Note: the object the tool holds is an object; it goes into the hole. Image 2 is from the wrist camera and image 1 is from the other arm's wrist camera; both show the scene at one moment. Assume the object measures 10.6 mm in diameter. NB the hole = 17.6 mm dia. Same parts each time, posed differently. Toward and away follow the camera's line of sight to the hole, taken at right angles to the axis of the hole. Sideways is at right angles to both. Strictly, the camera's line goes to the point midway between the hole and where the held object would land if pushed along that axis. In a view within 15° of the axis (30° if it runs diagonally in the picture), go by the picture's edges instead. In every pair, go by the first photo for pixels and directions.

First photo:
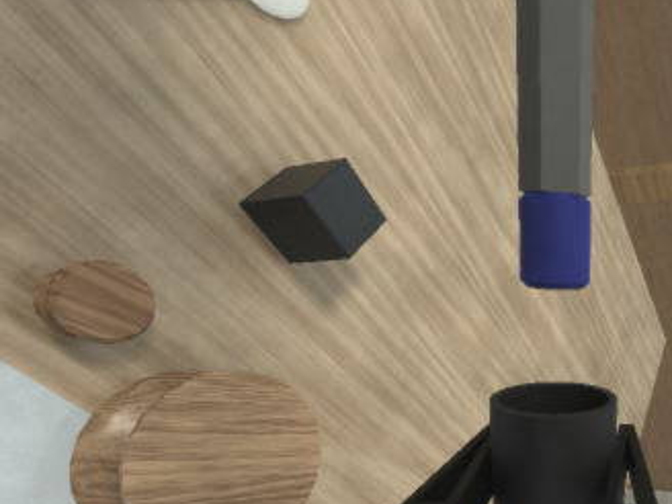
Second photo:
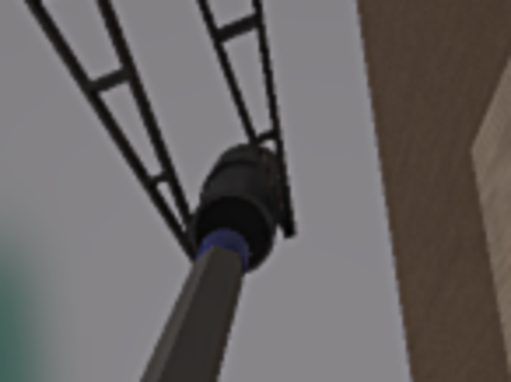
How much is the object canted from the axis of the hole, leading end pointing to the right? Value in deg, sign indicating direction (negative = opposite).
0
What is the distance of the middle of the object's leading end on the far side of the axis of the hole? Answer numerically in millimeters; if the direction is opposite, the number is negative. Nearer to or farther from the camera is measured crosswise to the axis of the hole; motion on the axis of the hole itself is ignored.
0.0

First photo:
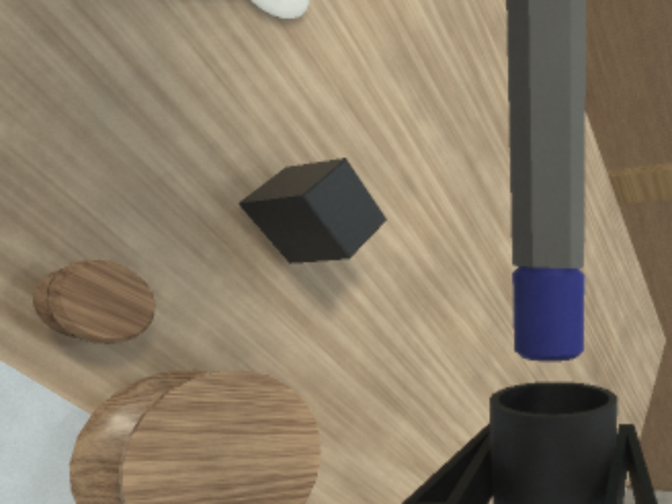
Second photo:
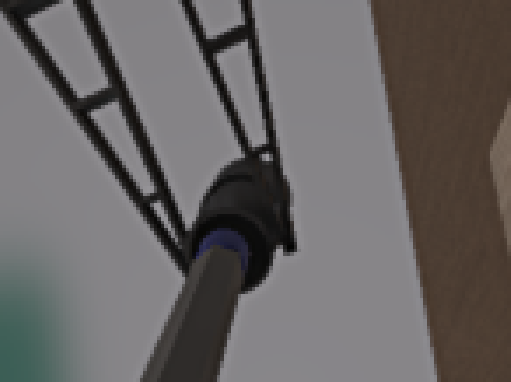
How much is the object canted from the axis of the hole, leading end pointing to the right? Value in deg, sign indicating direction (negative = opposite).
0
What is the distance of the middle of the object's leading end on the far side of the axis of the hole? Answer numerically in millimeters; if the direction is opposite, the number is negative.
-1.4

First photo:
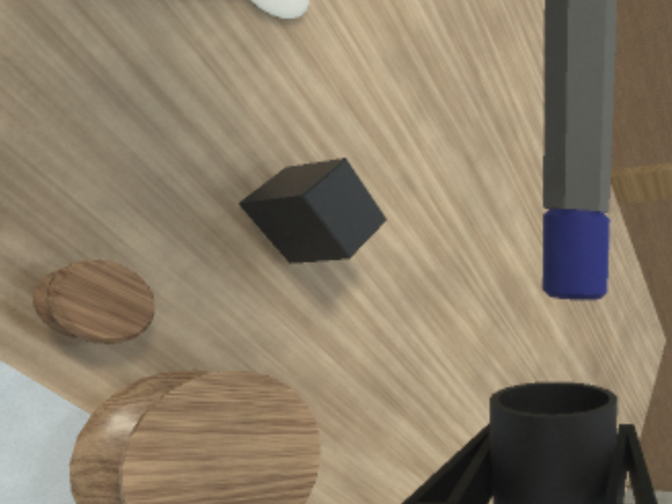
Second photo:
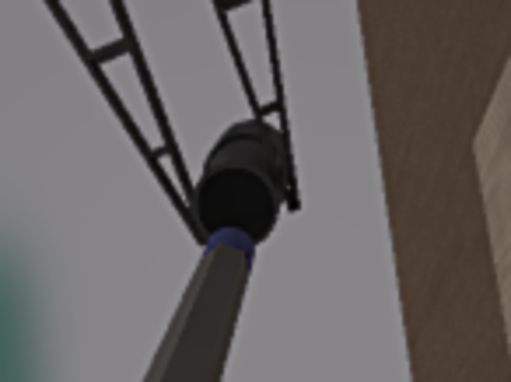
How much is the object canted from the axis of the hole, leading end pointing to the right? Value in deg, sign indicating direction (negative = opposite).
-1
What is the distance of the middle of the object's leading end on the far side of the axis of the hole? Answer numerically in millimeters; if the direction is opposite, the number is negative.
5.5

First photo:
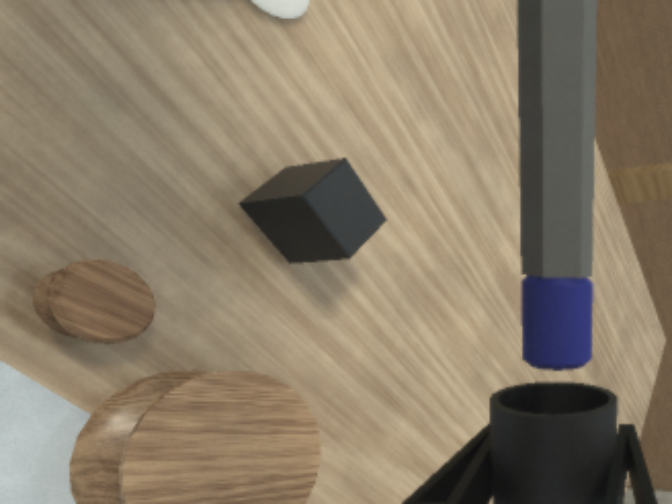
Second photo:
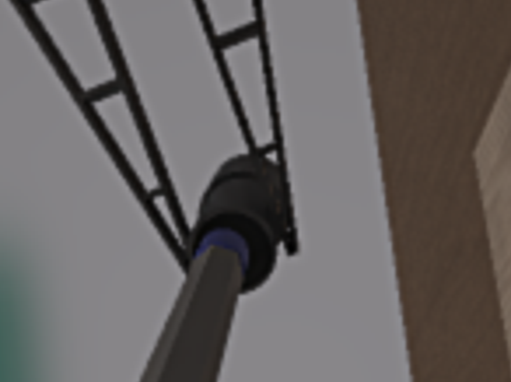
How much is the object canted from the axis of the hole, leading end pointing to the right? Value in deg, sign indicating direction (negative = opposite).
0
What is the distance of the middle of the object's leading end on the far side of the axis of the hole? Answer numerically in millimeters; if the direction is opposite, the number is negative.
-1.7

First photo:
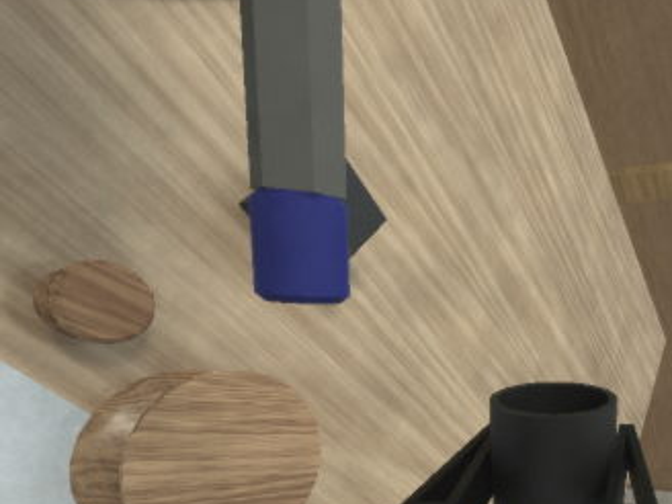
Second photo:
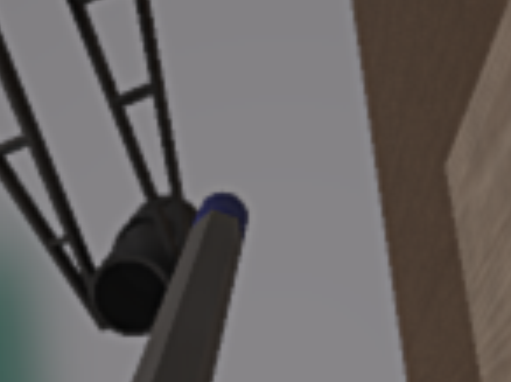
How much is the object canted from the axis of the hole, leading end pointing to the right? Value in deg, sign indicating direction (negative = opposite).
-3
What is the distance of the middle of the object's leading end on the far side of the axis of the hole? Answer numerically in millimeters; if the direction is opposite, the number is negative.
-0.1
